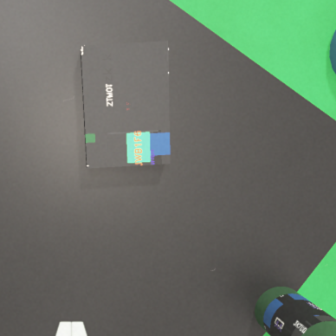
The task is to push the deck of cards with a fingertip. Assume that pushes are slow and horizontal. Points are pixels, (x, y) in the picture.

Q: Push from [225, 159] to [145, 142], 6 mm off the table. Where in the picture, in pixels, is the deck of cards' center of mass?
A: [125, 106]

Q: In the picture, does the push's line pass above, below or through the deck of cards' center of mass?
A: Below it

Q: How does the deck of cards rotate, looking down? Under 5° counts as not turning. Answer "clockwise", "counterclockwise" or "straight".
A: clockwise
